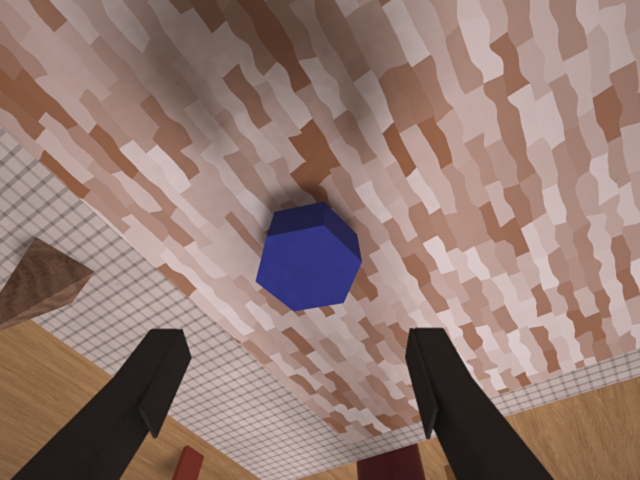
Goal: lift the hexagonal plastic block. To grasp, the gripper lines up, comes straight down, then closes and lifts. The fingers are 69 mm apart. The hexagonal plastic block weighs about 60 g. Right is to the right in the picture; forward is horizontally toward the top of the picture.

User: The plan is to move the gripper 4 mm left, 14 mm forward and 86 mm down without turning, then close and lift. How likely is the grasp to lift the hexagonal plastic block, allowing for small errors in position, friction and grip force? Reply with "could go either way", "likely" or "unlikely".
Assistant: unlikely
